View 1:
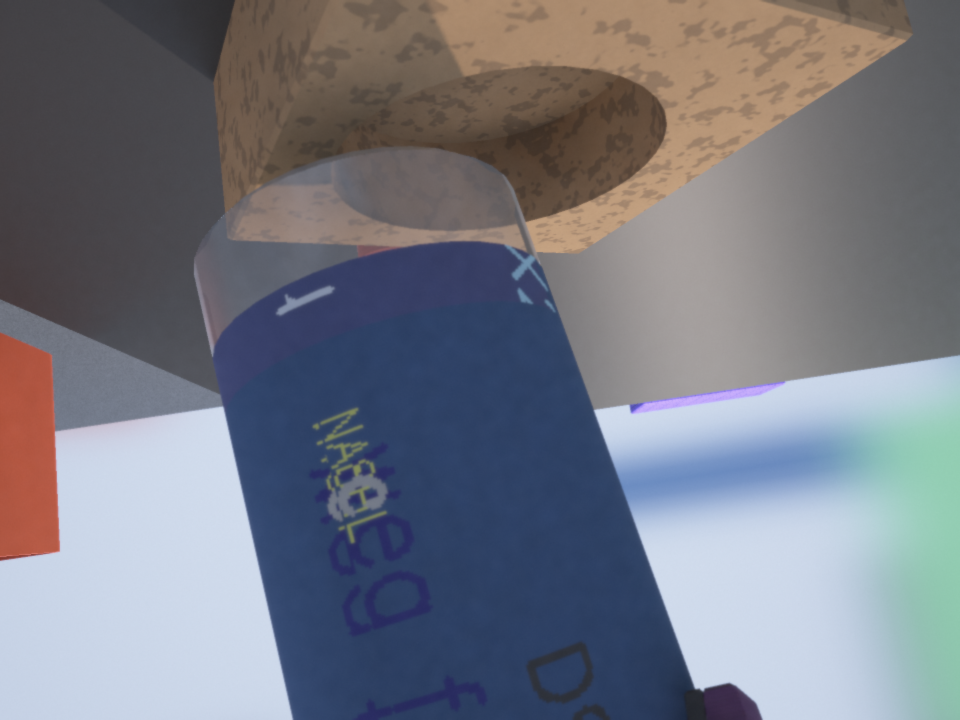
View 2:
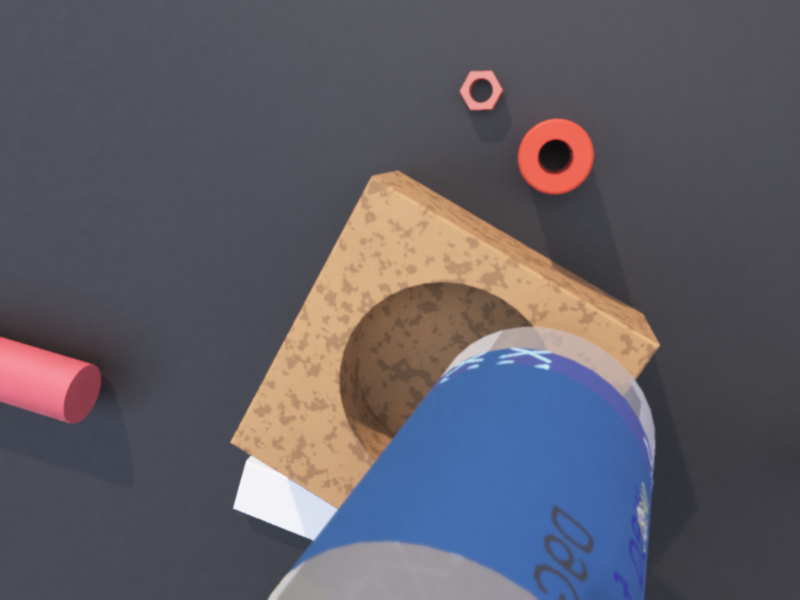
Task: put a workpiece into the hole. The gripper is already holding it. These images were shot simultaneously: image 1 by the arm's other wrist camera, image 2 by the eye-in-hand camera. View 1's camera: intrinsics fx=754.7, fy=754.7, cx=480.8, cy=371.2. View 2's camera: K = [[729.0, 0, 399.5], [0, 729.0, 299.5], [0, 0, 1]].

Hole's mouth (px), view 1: [499, 165]
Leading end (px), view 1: [359, 238]
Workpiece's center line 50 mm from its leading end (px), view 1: [450, 549]
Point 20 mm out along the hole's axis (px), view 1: [517, 280]
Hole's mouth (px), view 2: [444, 389]
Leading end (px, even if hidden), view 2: [540, 427]
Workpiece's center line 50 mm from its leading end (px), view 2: [488, 556]
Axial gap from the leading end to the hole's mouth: 10.5 mm
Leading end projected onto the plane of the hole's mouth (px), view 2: [540, 411]
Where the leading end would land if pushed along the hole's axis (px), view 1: [351, 176]
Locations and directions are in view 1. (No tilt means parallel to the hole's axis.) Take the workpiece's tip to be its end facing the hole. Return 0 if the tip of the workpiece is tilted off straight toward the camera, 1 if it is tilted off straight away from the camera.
1
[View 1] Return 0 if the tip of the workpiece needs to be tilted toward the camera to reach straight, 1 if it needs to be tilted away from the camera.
0
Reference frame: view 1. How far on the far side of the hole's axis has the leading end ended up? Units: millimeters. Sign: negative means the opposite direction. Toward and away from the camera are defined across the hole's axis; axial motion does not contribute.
-3.1
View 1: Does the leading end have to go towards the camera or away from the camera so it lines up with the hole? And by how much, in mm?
Away, 3.1 mm
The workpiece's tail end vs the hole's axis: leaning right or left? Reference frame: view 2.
Left
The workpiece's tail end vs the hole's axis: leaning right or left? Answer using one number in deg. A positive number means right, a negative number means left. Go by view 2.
-8
